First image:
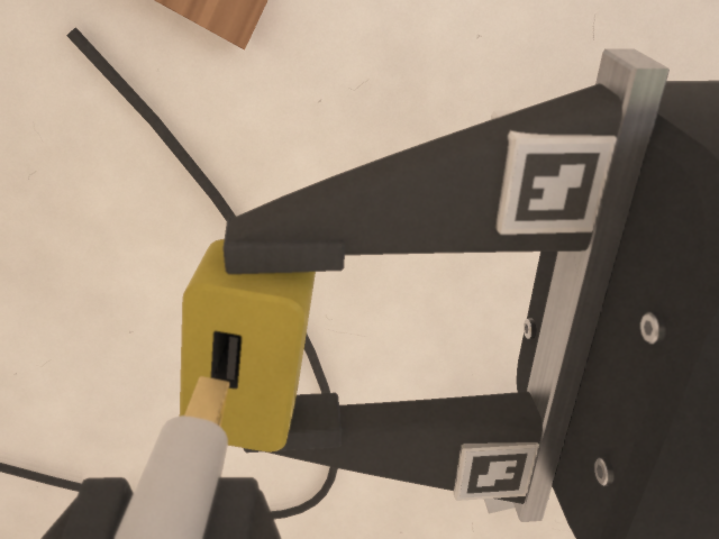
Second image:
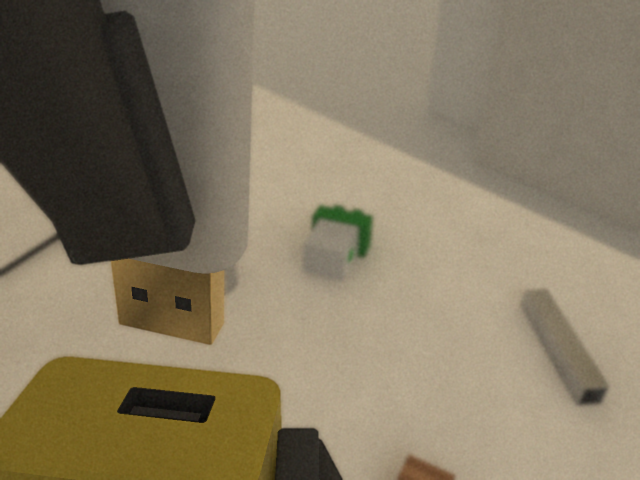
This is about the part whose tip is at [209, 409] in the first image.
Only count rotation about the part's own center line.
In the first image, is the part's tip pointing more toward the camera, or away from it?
away
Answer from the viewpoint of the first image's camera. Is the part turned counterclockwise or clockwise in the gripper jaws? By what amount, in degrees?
15 deg clockwise
